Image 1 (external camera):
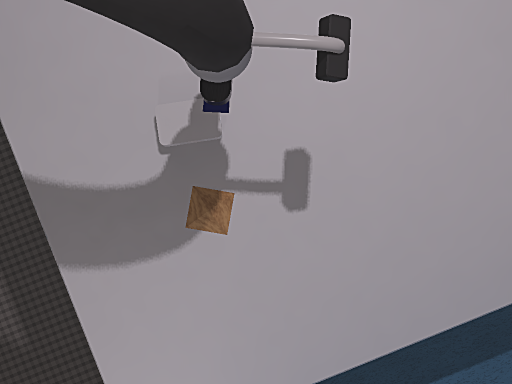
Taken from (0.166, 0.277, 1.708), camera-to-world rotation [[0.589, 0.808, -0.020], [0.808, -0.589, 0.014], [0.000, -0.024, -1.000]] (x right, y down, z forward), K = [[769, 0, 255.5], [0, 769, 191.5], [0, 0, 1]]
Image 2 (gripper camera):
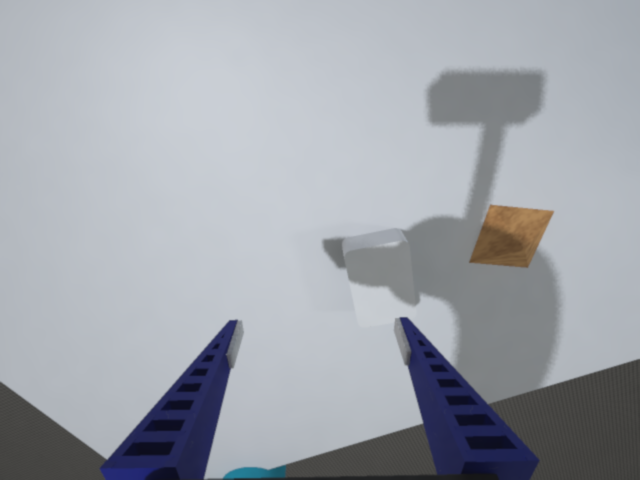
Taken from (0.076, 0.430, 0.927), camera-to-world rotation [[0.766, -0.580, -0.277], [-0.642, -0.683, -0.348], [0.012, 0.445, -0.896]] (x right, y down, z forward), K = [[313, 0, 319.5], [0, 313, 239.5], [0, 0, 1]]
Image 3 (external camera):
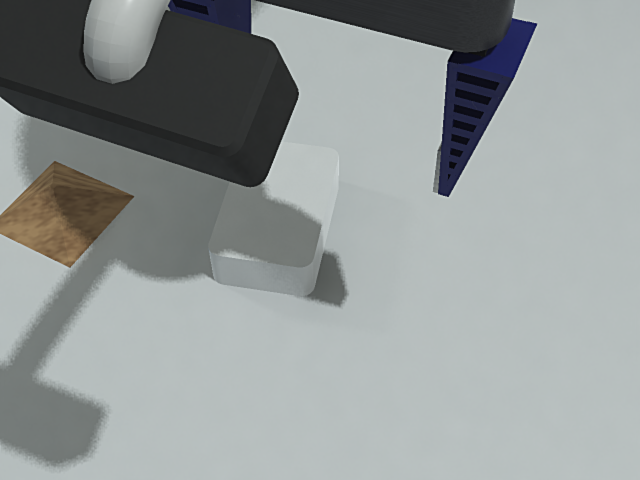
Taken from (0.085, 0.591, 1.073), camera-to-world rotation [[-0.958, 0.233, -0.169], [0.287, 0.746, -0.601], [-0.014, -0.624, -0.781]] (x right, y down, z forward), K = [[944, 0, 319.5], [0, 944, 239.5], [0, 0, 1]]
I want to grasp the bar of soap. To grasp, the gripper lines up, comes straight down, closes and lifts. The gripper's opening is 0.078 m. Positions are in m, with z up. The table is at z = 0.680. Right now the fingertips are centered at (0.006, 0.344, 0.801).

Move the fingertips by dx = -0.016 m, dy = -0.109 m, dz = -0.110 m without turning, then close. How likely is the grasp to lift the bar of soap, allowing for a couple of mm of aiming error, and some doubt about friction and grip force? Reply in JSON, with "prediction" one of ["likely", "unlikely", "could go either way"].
{"prediction": "unlikely"}
